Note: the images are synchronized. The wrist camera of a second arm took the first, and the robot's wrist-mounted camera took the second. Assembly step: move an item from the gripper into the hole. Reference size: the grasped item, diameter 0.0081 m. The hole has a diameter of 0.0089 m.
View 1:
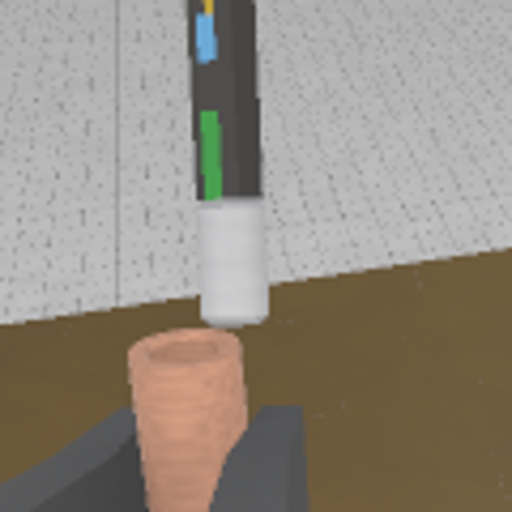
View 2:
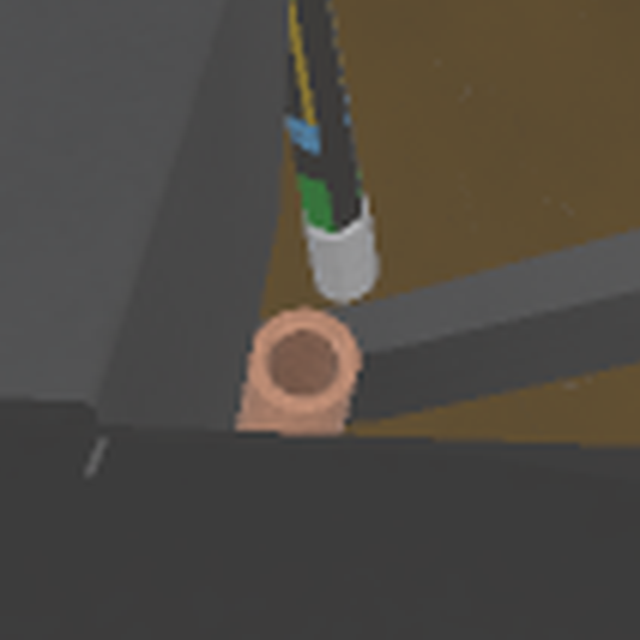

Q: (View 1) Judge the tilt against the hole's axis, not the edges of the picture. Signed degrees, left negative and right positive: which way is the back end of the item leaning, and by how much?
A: +3.4°
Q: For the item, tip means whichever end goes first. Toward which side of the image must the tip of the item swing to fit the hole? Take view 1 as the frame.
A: Right
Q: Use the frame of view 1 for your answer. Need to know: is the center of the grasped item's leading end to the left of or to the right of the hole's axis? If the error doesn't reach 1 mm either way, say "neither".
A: Right
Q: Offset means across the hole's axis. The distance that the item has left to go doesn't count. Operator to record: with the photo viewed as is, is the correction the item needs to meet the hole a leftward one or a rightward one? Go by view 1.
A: Leftward
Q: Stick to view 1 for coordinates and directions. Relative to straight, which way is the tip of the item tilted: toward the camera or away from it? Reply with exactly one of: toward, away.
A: toward
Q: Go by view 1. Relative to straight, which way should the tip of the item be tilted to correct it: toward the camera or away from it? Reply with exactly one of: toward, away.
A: away
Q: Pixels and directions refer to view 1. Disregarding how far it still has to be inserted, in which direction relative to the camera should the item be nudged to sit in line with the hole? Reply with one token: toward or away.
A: away
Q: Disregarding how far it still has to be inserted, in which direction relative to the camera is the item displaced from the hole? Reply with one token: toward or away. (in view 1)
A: toward
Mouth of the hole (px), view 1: (184, 347)
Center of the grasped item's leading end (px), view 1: (235, 323)
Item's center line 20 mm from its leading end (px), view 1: (227, 156)
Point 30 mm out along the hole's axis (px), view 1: (155, 110)
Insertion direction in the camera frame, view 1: [0.02, 0.93, 0.36]
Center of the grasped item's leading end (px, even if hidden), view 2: (347, 276)
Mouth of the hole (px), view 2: (304, 359)
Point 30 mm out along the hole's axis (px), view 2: (337, 209)
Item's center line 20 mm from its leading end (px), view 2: (330, 181)
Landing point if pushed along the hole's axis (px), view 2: (341, 300)
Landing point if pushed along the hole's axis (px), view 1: (239, 361)
